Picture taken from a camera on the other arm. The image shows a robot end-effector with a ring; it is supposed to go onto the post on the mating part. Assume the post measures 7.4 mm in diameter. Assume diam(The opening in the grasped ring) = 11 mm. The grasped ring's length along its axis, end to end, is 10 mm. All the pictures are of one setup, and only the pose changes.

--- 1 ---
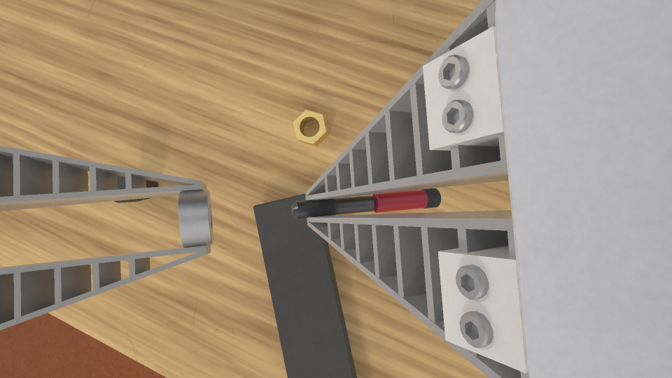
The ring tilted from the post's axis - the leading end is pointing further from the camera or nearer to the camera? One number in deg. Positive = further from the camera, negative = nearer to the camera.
0

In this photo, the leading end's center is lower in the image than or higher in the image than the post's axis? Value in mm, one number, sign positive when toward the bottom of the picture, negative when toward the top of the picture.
-0.2

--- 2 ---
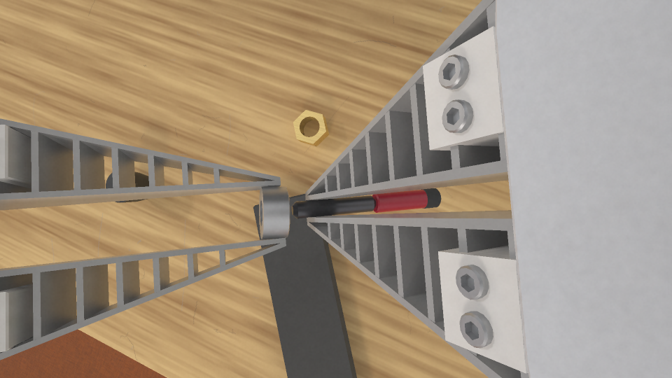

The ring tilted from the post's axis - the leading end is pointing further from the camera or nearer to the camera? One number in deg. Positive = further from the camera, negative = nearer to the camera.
0

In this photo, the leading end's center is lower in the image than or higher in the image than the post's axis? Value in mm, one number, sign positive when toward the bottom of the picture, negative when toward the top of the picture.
0.5

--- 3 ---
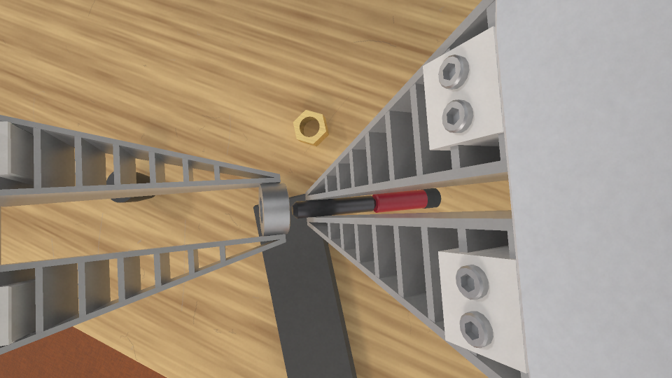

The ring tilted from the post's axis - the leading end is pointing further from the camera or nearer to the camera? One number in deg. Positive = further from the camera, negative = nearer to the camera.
0

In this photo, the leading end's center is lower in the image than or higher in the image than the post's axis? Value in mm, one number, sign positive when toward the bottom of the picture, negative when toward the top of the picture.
-1.1

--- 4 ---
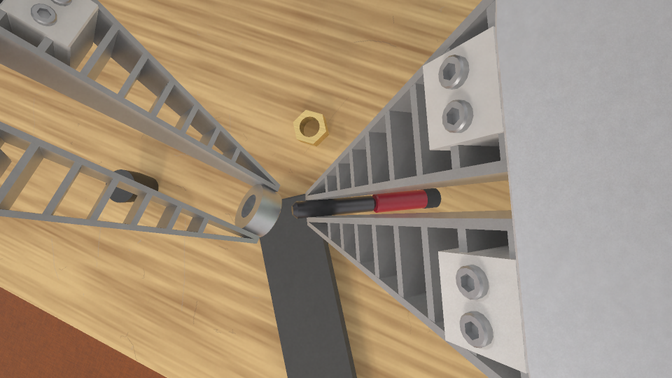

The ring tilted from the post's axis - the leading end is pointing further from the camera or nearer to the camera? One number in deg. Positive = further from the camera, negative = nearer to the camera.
22

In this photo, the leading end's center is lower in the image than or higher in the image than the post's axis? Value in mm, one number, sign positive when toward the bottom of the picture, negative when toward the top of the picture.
1.1

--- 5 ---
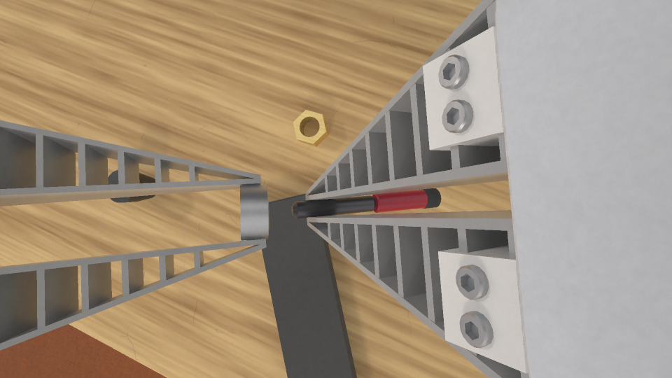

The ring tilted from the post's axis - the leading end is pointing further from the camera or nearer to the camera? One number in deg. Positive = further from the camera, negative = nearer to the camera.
-2

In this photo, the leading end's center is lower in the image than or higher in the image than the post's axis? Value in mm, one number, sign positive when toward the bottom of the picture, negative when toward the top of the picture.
-0.4

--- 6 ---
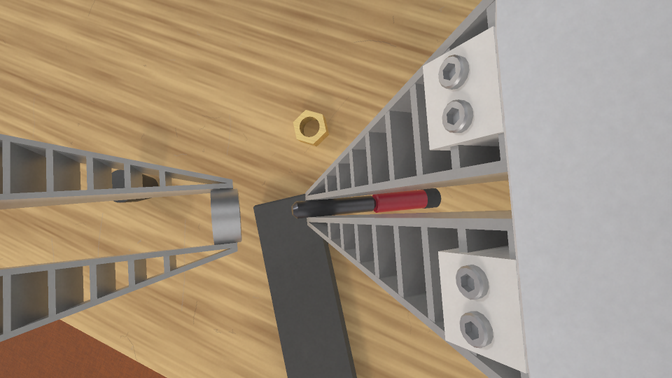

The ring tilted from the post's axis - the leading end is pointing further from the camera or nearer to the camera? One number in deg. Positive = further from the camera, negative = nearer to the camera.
0

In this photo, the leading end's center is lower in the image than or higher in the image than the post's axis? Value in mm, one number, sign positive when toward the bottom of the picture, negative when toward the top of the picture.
0.0

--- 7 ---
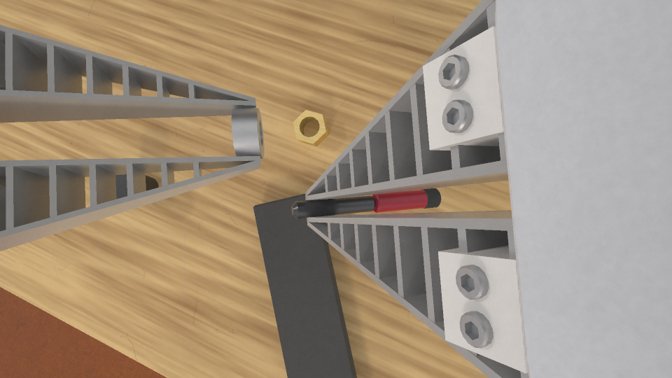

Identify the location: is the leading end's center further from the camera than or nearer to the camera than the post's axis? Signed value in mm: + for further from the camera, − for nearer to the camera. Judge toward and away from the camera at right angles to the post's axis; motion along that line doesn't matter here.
6.7

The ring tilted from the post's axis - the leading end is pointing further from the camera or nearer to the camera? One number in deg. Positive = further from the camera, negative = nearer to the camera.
-11

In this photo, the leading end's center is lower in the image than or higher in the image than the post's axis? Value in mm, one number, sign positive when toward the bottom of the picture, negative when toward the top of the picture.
-33.3

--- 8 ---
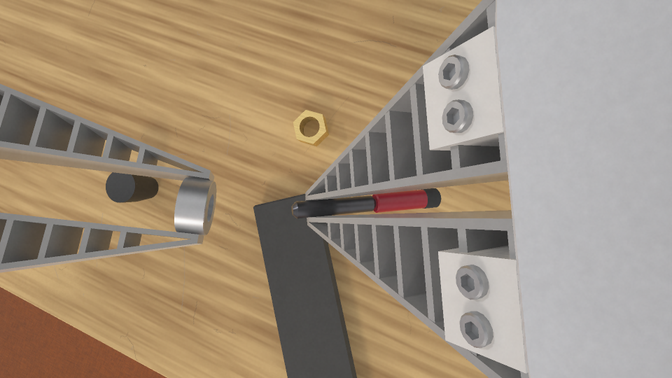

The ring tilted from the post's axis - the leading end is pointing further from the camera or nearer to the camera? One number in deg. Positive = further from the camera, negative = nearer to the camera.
-7

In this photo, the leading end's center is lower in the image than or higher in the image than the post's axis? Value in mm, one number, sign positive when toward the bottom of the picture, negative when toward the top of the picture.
-3.8
